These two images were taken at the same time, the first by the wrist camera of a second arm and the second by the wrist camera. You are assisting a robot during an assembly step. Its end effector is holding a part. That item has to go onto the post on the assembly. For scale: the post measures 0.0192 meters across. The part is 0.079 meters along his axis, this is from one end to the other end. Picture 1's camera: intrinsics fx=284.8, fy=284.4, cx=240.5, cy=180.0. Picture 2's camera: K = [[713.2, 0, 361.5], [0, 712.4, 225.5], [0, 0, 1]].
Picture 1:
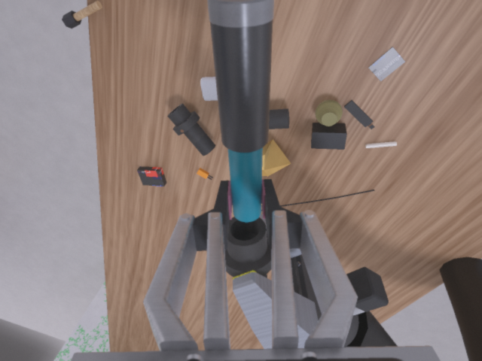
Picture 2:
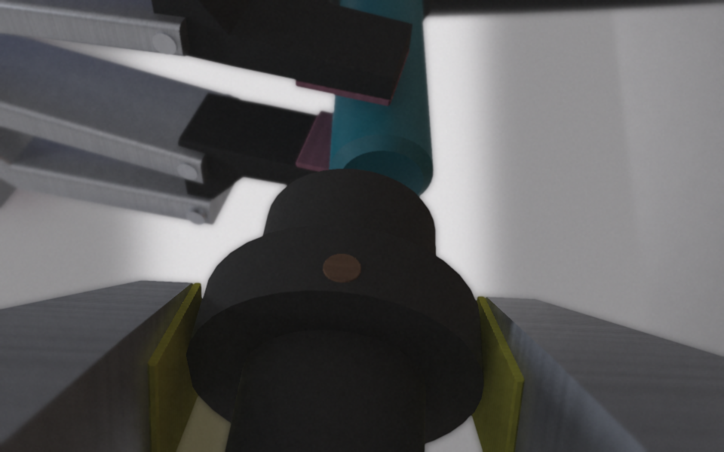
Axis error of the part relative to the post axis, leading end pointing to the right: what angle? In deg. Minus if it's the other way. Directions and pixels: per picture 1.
-3
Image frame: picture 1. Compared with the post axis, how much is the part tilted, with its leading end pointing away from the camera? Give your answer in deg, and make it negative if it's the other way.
+3
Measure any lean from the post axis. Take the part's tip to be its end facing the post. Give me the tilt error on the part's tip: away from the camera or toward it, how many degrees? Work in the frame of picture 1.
Away from the camera, 3°
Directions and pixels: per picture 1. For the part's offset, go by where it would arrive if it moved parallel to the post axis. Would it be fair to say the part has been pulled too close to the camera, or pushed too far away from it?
pulled
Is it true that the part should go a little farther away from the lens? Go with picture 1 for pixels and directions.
Yes
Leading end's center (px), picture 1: (244, 228)
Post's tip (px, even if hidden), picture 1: (247, 212)
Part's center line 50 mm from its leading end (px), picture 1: (250, 269)
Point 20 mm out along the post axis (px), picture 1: (247, 230)
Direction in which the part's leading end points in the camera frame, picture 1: [-0.10, -0.76, -0.64]
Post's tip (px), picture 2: (381, 181)
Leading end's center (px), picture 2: (351, 231)
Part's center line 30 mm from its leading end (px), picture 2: (334, 381)
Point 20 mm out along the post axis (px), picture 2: (381, 269)
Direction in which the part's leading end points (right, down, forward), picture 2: [0.07, -0.71, 0.70]
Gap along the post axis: 10.8 mm
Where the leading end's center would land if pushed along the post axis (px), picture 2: (352, 186)
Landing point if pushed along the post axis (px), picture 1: (244, 218)
